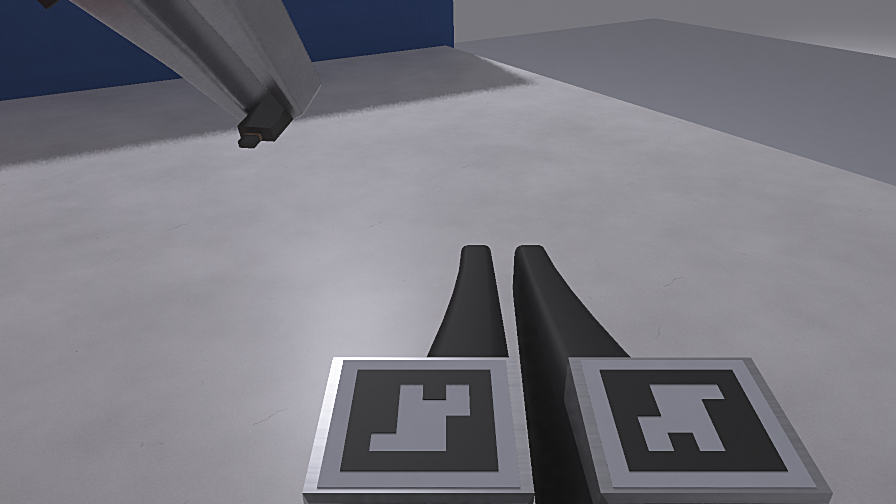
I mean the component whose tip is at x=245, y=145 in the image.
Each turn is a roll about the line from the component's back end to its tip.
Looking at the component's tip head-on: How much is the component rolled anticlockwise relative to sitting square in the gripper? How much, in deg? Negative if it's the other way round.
-26
